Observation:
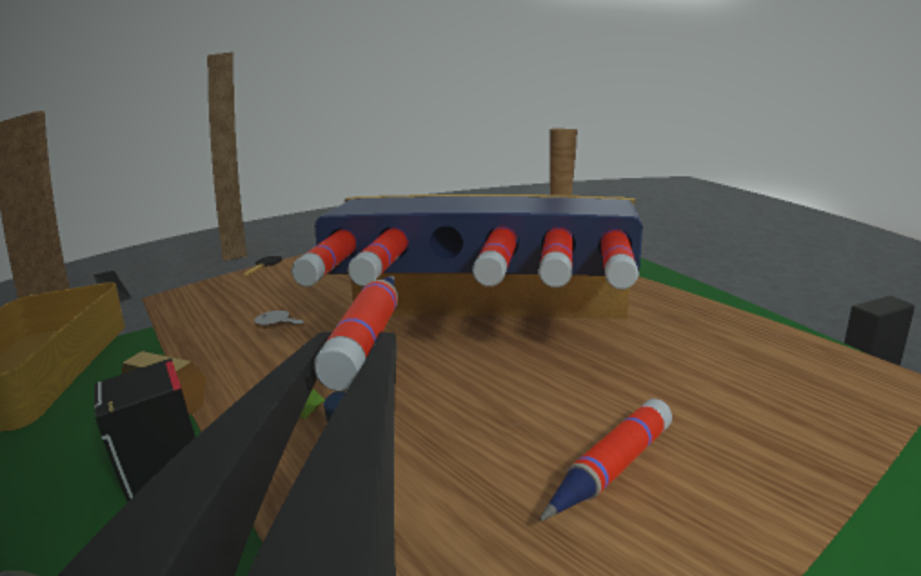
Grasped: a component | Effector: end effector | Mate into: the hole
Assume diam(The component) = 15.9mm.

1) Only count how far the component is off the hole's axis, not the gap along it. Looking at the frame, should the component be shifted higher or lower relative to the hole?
Lower
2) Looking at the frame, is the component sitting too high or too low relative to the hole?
Too high
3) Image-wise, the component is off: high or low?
High
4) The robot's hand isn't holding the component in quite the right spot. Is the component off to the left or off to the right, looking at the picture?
It's off to the left.
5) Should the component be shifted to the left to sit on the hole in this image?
No
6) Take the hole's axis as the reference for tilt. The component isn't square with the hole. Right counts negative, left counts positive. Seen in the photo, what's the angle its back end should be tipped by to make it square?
5°
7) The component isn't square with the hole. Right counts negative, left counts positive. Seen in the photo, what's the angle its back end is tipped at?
-5°
